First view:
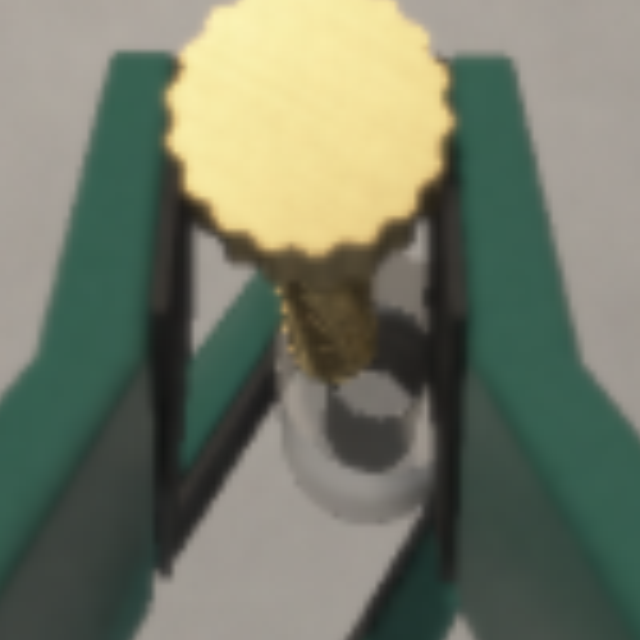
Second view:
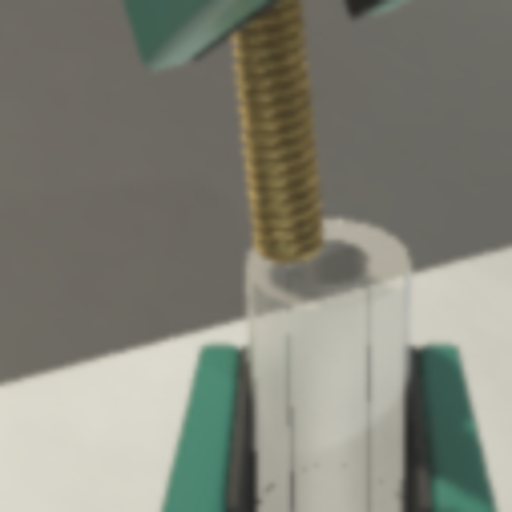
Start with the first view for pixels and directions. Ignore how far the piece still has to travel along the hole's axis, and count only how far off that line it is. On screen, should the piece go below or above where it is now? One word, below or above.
below
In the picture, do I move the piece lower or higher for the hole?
Move it lower in the picture.
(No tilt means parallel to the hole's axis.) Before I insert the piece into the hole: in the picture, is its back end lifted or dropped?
Lifted
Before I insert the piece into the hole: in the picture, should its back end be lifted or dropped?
Dropped
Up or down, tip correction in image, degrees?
Up 4.4°
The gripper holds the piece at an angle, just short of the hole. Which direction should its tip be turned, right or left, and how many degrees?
Left, 2.2 degrees
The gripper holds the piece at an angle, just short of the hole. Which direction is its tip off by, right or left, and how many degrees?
Right, 2.2 degrees
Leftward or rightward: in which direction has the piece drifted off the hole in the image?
Leftward
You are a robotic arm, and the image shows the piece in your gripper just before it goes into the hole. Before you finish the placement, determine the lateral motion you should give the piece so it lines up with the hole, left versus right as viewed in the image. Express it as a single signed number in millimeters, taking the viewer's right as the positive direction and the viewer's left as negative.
+4.3 mm
